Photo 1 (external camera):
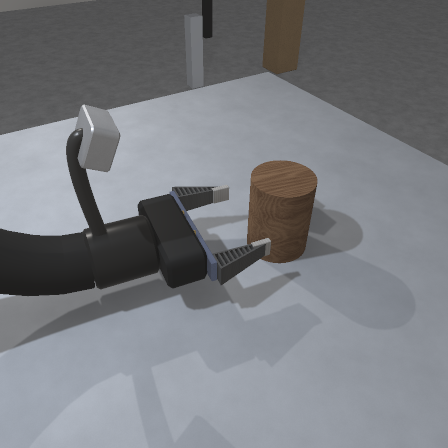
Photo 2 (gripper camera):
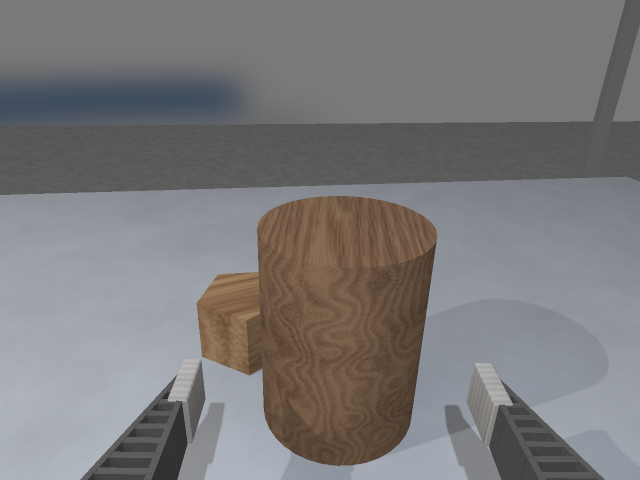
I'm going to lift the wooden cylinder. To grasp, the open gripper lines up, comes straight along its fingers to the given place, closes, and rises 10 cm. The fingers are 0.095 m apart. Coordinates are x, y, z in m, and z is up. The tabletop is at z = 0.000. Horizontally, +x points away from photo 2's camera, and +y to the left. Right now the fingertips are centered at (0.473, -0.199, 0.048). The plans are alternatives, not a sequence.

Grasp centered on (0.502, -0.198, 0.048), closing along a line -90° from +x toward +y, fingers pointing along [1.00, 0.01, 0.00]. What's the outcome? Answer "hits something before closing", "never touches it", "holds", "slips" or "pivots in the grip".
holds

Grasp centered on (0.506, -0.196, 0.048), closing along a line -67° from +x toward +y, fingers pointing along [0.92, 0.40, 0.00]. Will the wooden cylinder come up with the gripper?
Yes

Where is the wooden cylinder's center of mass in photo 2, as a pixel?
(341, 322)
